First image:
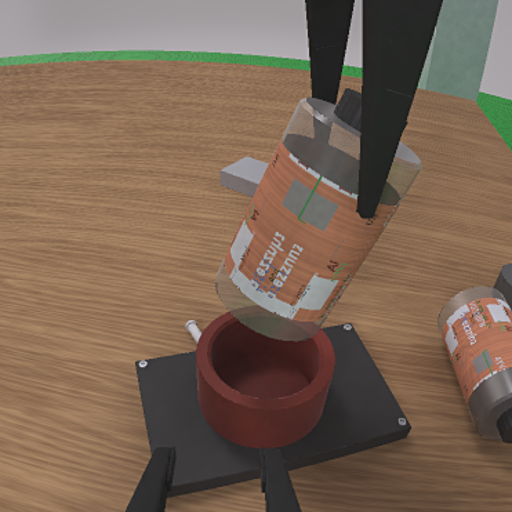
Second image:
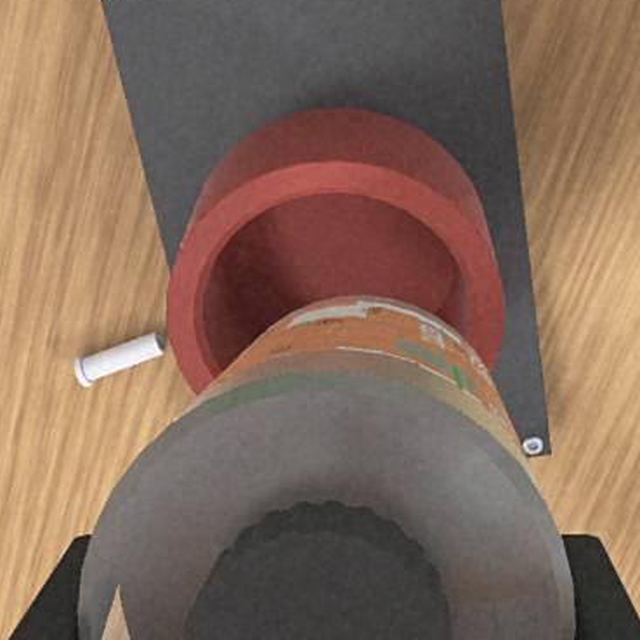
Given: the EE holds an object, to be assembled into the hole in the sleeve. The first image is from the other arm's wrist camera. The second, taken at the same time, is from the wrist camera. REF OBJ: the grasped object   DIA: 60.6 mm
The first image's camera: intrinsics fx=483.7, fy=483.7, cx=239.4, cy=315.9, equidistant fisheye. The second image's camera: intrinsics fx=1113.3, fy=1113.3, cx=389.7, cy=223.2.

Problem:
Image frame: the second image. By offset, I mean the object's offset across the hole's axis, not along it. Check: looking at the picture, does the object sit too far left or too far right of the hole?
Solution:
Too far right
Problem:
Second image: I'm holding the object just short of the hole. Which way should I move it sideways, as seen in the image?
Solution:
Left.
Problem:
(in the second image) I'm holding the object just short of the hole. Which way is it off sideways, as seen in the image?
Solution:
Right.
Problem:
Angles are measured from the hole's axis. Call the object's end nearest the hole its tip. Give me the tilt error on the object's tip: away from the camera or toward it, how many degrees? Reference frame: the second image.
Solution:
Away from the camera, 21.1°
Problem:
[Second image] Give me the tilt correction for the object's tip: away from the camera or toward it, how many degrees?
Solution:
Toward the camera, 21.1°
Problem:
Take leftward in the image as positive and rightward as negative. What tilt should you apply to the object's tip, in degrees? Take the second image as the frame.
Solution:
2.9°
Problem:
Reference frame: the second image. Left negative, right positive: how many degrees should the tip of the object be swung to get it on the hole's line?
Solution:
-2.9°
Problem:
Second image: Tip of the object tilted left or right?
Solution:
Right
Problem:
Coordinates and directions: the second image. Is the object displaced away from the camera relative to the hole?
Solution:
Yes
